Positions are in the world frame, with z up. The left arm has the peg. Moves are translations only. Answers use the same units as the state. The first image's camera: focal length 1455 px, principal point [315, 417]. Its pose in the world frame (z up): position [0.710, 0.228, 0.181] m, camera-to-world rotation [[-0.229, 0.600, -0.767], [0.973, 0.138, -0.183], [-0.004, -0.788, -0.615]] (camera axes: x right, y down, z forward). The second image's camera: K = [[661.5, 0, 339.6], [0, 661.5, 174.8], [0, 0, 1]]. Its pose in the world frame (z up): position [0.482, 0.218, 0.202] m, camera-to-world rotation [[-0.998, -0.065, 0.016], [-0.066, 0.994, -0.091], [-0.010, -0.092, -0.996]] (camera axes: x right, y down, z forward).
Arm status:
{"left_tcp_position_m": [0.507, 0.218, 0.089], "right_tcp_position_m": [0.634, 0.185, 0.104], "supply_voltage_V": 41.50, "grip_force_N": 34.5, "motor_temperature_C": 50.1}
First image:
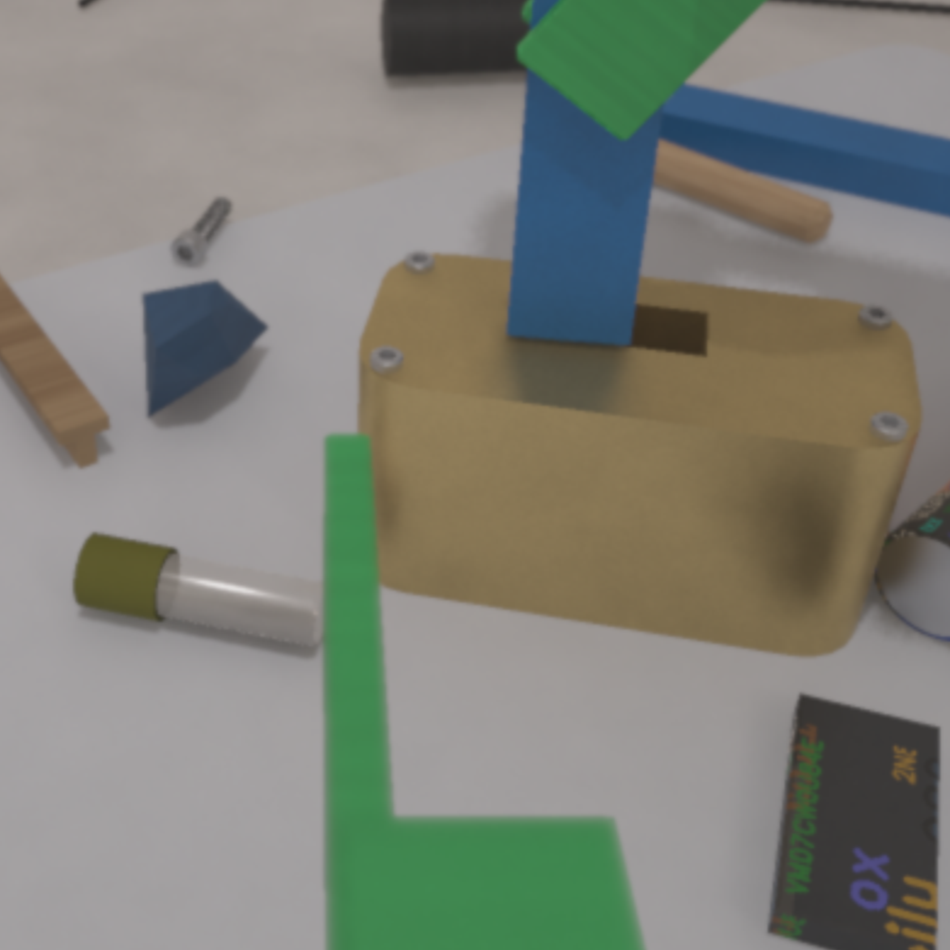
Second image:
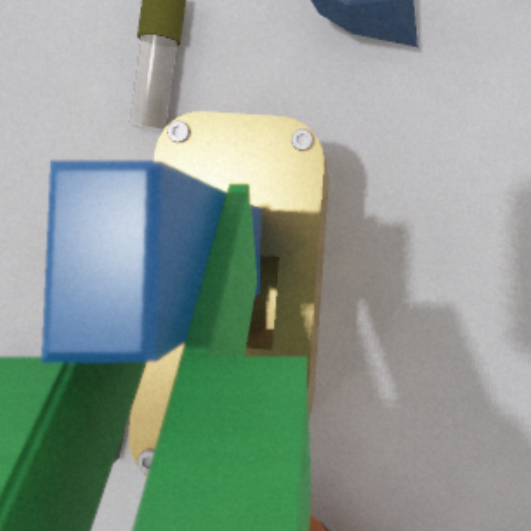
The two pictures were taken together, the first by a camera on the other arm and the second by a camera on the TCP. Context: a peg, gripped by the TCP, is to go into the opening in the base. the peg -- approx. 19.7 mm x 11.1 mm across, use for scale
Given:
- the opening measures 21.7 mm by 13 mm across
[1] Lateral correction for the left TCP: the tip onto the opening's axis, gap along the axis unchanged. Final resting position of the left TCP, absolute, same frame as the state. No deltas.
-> [0.504, 0.230, 0.089]

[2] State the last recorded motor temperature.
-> 50.1 C

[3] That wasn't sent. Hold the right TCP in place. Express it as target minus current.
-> [0.000, 0.000, 0.000]
